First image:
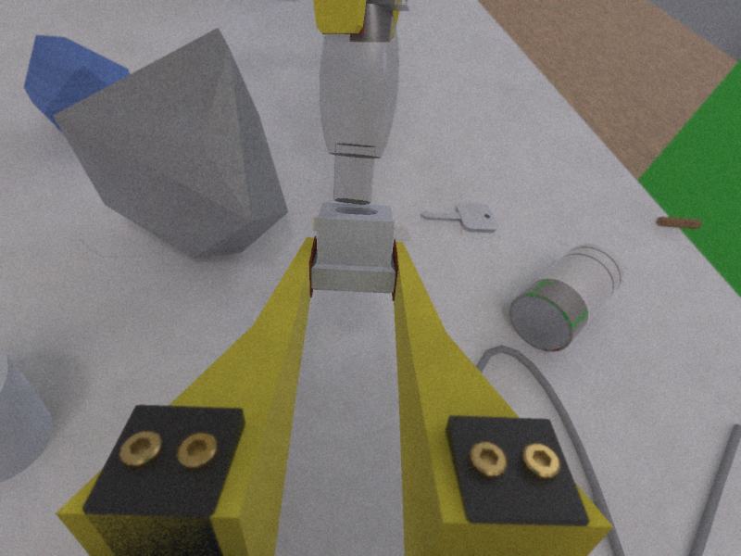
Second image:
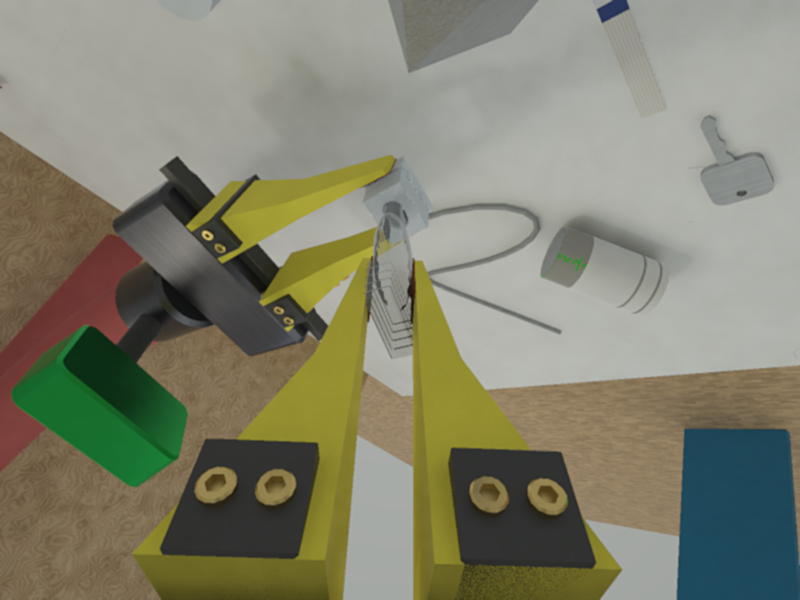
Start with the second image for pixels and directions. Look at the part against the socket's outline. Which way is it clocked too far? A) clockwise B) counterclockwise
A
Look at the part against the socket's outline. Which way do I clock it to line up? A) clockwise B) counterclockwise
B
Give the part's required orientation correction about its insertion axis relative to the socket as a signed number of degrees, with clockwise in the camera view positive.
-13.0°
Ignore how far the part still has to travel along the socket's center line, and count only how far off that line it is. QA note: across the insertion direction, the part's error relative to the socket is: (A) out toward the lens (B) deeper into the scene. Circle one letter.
A
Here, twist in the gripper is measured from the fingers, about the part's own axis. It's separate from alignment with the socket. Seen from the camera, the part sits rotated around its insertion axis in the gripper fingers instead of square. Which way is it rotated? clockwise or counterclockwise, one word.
counterclockwise
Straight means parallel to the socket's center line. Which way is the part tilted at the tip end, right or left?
Left
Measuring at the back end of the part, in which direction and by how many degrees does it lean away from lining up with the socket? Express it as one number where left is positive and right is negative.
-1.6°
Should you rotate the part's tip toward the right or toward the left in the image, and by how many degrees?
Toward the right, 1.6°
